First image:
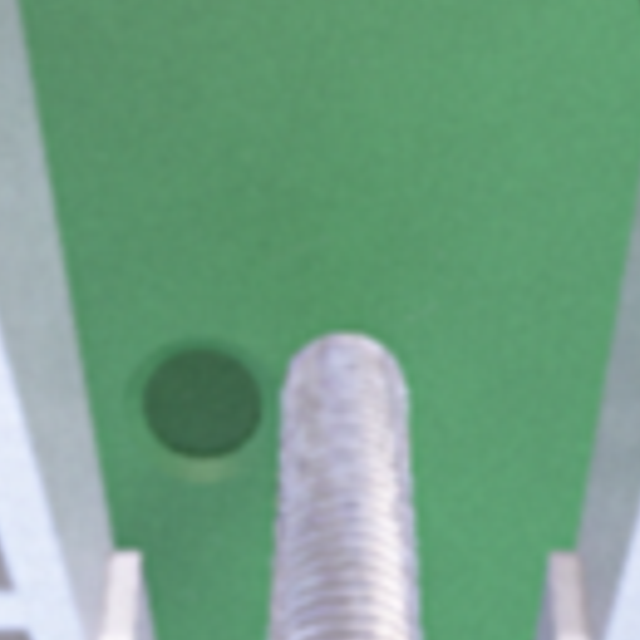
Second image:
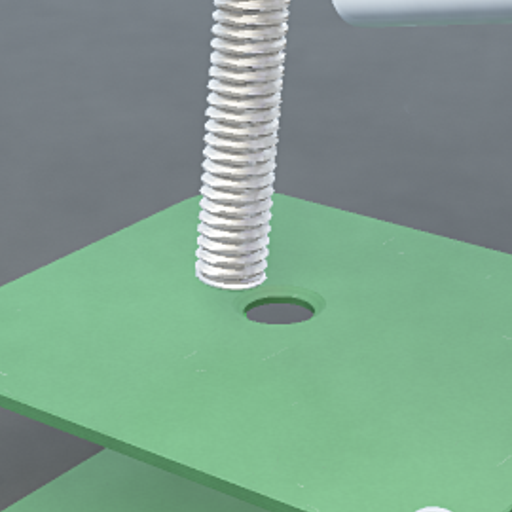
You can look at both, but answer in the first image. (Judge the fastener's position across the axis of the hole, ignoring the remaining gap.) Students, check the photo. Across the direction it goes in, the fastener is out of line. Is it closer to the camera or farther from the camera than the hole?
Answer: Closer
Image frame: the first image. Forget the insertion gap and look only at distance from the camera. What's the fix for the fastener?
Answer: Move it away from the camera.
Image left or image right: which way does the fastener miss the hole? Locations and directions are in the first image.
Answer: Image right
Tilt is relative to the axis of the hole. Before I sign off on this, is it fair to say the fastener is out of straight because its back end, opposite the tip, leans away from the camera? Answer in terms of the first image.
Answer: No
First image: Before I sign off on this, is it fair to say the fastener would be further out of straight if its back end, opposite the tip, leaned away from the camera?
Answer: No
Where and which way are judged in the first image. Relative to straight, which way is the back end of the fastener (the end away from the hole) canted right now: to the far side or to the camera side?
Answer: Camera side
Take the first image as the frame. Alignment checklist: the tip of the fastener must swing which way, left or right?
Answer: left
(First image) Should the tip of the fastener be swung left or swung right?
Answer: It should be swung left.
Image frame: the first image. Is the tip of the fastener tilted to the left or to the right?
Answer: The tip is tilted to the right.
